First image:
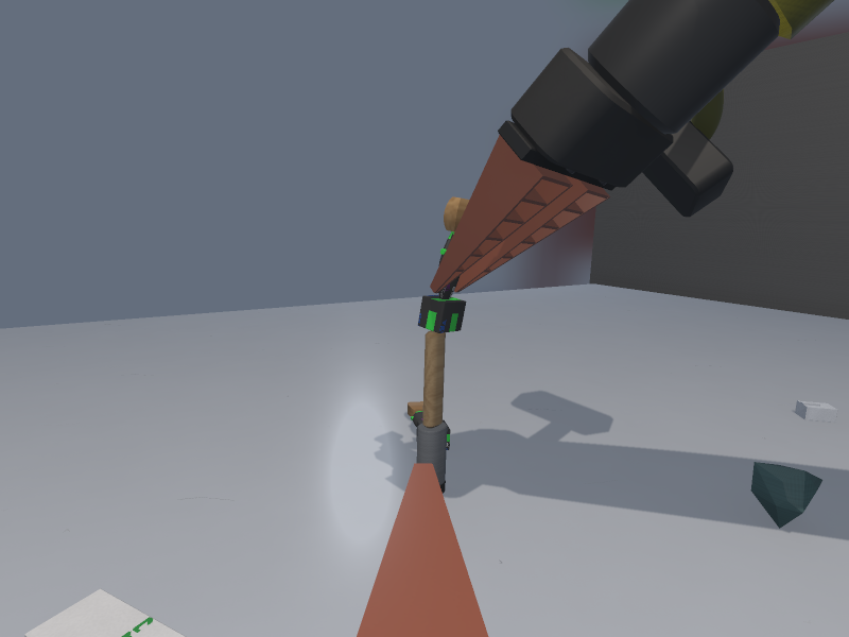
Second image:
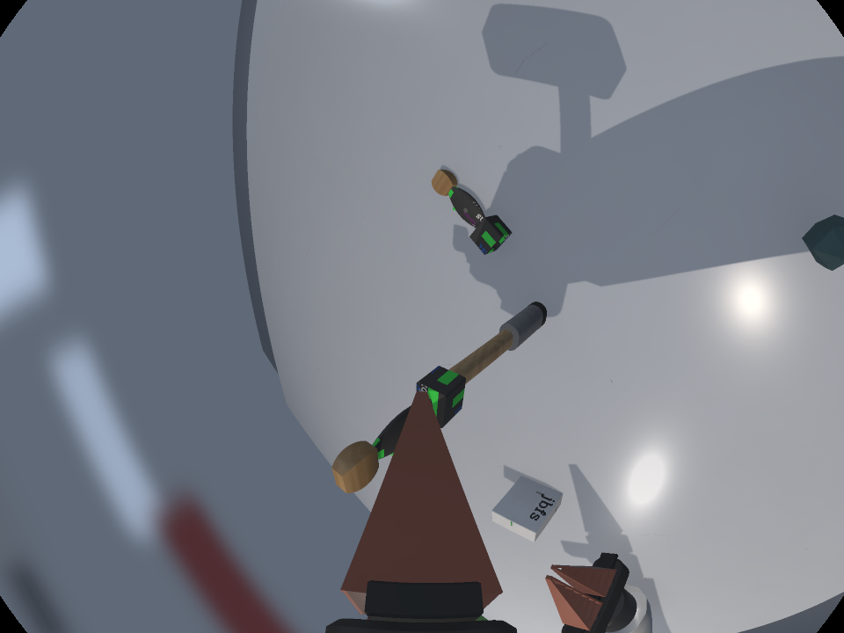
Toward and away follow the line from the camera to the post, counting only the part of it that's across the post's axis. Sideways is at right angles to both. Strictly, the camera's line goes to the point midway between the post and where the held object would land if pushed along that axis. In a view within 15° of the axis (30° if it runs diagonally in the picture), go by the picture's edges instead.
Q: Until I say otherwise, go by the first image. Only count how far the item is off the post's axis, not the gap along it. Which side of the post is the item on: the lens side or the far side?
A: the lens side
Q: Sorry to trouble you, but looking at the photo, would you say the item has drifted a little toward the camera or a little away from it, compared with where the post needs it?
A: toward
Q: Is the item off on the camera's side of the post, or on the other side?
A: the camera's side
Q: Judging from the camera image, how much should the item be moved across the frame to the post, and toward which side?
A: 2.1 mm toward the left
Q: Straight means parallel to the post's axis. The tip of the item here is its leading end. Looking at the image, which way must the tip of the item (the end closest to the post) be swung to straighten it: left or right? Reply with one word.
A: right
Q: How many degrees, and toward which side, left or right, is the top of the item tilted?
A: 8 degrees, right
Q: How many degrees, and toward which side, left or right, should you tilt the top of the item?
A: 8 degrees, left
